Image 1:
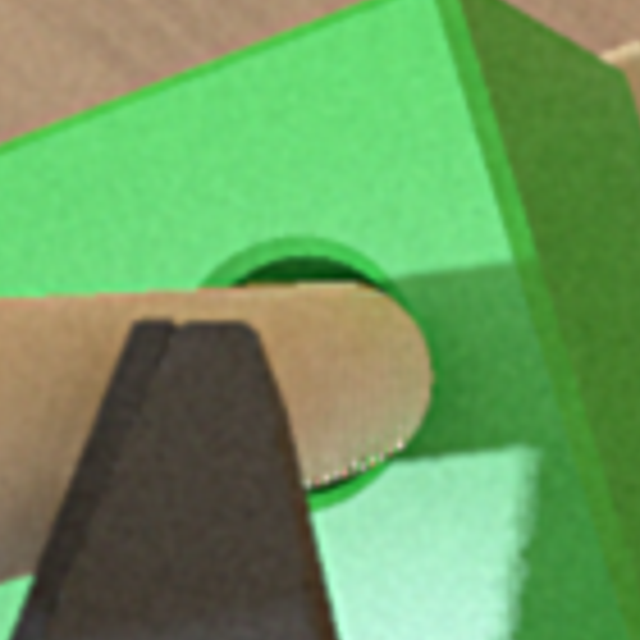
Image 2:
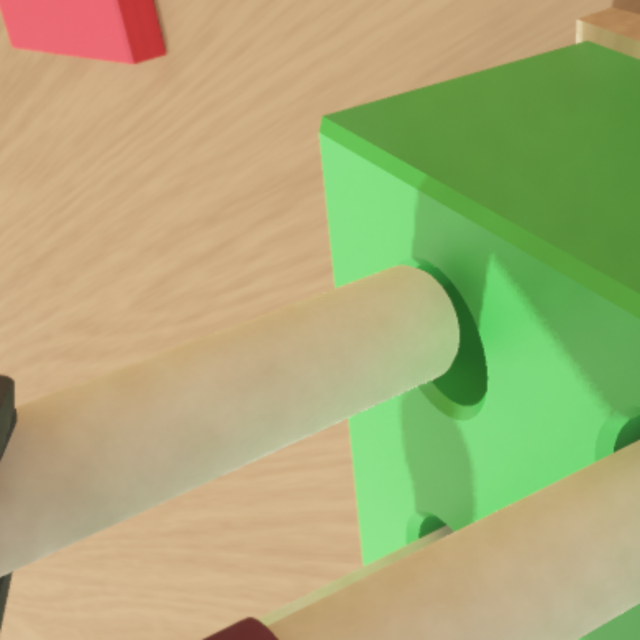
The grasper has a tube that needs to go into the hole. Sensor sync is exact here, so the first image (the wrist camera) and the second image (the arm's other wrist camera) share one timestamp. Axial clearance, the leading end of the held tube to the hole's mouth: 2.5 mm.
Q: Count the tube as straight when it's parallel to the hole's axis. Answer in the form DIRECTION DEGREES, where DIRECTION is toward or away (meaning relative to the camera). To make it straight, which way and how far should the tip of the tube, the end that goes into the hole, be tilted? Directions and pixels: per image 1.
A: toward 7
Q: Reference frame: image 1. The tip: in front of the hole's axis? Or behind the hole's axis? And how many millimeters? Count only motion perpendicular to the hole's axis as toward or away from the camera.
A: 4.5 mm in front
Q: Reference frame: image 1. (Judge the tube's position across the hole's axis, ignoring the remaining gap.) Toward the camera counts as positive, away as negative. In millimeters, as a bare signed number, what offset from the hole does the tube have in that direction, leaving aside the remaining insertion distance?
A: 4.5
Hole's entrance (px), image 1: x=292, y=374
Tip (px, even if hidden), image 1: x=343, y=376
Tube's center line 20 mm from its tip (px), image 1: x=218, y=399
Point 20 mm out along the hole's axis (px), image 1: x=119, y=356
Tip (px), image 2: x=422, y=319
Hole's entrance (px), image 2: x=435, y=340
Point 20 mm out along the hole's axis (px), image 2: x=255, y=413
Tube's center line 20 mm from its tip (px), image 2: x=247, y=391
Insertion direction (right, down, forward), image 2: [0.82, -0.35, 0.46]
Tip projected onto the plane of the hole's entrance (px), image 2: x=444, y=310
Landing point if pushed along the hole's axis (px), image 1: x=361, y=378
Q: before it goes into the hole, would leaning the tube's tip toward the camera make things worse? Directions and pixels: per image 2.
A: no
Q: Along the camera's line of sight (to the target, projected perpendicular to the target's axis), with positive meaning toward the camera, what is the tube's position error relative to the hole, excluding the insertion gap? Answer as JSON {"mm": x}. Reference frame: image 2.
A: {"mm": 3.8}
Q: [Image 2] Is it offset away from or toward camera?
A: Toward
